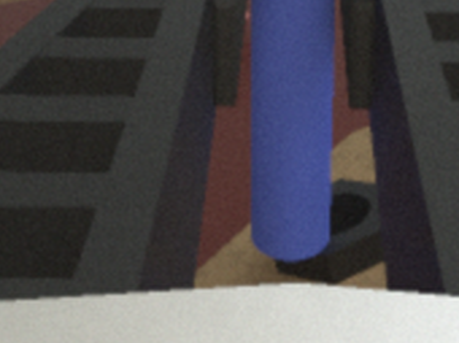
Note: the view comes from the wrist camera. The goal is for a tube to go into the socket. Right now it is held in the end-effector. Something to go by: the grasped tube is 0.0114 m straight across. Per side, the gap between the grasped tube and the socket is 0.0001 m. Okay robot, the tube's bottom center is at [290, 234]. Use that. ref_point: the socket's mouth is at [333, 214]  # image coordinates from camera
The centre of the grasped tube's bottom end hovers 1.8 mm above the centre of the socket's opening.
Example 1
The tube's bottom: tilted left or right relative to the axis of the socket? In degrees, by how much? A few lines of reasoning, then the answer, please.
Bottom at [290, 234]
30 mm back along its center line: [292, 47]
If it were straight, that would be at [236, 44]
The difference has a component of 53.1 px right
At about 7.18 px/mm, that's 53.1 / 7.18 = 7.4 mm
Its top leans asin(7.4 / 30) = 14° that way, so its bottom points left
Answer: 14° left
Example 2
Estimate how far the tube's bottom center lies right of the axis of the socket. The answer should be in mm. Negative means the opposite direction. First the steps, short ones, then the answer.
Bottom at [290, 234], socket at [333, 214]
Gap along the axis ≈ 1.8 mm
Pushed straight in, it lands at [293, 245]
Its miss has a component of 47.2 px left
Scale that way ≈ 6.76 px/mm
Offset = 47.2 / 6.76 = 7.0 mm
Answer: -7.0
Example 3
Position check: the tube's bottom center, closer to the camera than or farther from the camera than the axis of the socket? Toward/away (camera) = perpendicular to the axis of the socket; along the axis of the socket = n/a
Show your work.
Bottom at [290, 234], socket at [333, 214]
Gap along the axis ≈ 1.8 mm
Pushed straight in, it lands at [293, 245]
Its miss has a component of 17.8 px closer to the camera
Scale that way ≈ 3.47 px/mm
Offset = 17.8 / 3.47 = 5.1 mm
Answer: closer
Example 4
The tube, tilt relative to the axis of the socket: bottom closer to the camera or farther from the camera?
farther
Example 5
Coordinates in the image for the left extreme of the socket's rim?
[296, 225]
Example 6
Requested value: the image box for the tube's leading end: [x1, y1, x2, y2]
[251, 210, 329, 260]
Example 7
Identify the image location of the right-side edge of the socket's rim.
[370, 203]
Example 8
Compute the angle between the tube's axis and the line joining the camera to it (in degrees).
54
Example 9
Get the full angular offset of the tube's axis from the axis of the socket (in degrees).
17
